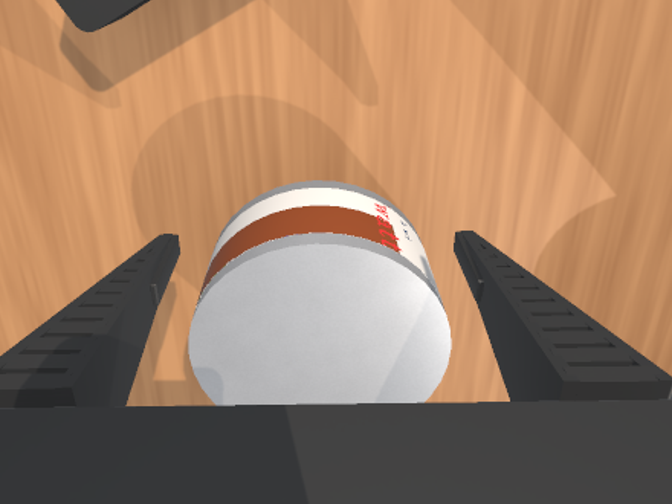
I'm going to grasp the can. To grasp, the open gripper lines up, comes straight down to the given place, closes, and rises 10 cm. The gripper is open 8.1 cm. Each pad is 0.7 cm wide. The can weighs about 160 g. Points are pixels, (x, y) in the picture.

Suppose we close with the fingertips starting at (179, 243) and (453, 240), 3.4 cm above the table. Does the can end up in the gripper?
No.
